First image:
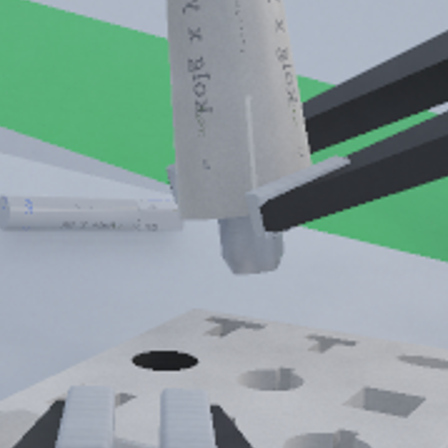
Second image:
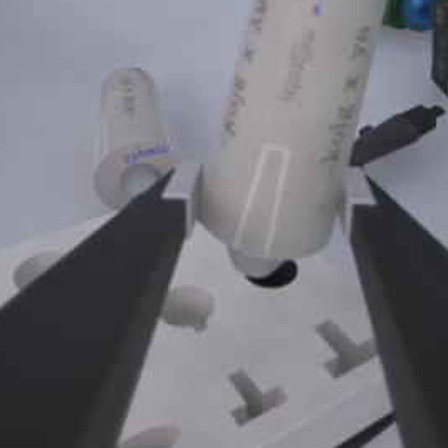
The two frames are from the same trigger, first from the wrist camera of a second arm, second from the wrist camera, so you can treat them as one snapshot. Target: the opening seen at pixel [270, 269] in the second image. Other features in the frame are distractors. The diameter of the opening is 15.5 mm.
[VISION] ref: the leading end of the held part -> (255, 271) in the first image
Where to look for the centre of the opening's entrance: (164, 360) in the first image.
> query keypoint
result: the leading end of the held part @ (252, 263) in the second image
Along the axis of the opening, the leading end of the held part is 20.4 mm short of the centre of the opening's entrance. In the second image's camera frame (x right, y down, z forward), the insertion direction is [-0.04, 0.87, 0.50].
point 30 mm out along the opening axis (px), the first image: (167, 233)
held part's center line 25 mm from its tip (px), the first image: (242, 163)
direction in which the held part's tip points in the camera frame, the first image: [0.12, 0.98, 0.13]
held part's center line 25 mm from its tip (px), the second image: (275, 175)
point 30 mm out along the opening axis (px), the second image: (273, 181)
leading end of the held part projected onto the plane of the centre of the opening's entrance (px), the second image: (251, 323)
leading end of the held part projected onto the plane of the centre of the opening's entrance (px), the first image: (252, 355)
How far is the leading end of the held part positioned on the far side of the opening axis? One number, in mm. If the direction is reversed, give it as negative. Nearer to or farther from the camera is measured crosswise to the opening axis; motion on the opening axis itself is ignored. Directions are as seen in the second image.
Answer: -21
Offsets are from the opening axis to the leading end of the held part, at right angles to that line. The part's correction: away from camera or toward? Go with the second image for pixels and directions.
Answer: Away from the camera.
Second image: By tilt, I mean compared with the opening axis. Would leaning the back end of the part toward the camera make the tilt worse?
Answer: No
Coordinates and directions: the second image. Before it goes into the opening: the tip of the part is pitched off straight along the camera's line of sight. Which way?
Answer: Toward the lens
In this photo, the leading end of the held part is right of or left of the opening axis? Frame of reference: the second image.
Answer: left
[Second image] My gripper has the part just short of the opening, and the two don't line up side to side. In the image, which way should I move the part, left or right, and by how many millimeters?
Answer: Right, 5 mm
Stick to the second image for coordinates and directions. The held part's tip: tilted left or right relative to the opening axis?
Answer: left
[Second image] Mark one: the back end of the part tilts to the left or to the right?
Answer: right
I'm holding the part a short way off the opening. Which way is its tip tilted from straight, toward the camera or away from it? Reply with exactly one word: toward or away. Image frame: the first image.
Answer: toward
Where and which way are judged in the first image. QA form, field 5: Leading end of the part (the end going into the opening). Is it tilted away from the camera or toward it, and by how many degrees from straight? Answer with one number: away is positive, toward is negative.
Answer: -8°
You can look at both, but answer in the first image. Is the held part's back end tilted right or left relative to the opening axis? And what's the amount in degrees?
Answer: 8 degrees left
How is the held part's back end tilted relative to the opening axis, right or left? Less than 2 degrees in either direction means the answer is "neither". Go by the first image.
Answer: left
